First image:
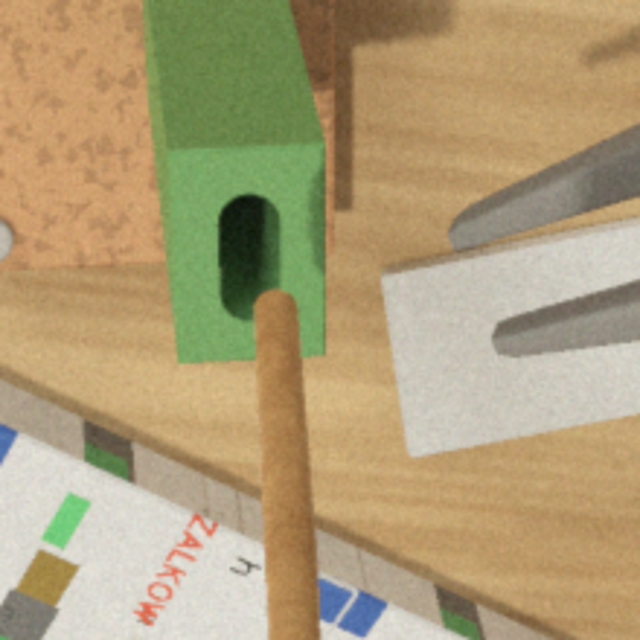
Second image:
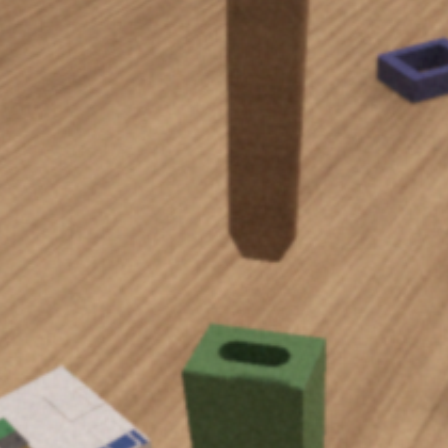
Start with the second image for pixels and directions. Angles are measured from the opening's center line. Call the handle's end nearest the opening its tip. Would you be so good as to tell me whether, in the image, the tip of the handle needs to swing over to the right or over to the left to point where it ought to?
It needs to swing 4° over to the right.
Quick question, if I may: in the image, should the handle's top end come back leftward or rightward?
It should come back 4° leftward.
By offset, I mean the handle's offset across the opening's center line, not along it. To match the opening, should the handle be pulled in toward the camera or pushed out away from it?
Pushed out
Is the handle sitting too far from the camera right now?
No
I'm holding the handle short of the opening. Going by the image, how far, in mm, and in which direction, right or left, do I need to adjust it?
2.2 mm, left
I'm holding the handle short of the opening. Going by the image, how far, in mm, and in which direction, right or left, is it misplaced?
2.2 mm, right
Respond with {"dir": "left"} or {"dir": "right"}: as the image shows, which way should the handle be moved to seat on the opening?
{"dir": "left"}
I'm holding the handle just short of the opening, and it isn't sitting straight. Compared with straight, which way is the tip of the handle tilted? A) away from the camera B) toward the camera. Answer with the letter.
B
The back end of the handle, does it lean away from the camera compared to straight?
Yes
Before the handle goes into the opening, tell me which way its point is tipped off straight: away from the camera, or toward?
Toward
